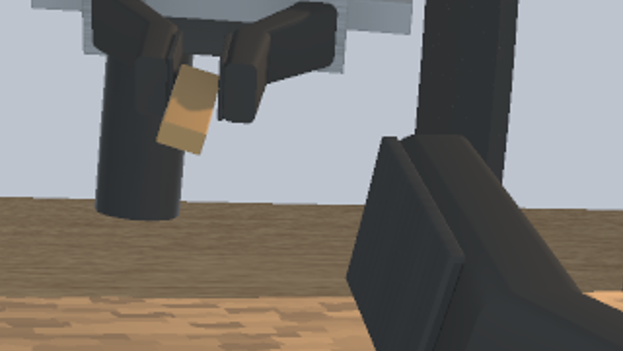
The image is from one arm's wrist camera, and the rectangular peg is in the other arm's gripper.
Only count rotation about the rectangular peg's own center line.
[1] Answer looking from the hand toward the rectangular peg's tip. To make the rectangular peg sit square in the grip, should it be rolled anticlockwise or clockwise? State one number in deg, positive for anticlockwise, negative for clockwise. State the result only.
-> -14
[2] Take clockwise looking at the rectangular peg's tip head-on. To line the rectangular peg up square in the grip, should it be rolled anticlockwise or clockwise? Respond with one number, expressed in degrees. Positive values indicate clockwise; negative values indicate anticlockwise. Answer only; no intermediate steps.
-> -14
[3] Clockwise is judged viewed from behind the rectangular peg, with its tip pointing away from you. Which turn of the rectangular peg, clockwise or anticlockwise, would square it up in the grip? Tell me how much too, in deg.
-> clockwise, 14 deg
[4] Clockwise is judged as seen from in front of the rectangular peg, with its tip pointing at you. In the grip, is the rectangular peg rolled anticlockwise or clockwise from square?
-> clockwise
